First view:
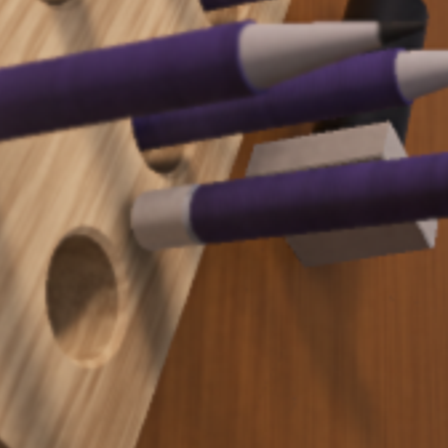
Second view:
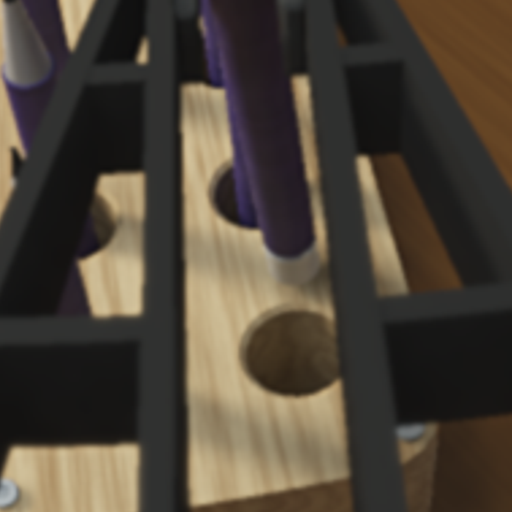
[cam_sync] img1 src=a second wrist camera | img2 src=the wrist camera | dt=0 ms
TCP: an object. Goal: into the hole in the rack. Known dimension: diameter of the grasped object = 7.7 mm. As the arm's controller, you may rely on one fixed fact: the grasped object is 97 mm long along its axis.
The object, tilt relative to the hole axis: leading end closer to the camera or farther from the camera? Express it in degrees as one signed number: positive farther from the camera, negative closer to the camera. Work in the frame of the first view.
8

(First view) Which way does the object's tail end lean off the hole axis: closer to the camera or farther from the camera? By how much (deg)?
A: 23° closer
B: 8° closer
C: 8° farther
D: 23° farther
B
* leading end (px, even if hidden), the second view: x=294, y=265

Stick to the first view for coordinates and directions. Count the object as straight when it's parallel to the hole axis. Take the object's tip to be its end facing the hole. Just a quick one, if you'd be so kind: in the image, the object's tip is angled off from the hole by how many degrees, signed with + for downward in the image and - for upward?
-2°

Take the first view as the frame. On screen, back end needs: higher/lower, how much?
Higher, 2°
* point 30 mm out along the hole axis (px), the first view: x=320, y=261
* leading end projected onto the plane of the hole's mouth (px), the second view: x=295, y=272

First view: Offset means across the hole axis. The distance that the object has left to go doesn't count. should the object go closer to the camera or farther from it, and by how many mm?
closer to the camera, 11.1 mm

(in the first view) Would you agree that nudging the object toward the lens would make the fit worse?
No
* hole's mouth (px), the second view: x=297, y=349

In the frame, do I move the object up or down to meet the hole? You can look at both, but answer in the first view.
down
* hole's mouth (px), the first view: x=89, y=296
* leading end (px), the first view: x=145, y=221
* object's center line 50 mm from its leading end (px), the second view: x=258, y=72
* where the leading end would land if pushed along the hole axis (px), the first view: x=132, y=223
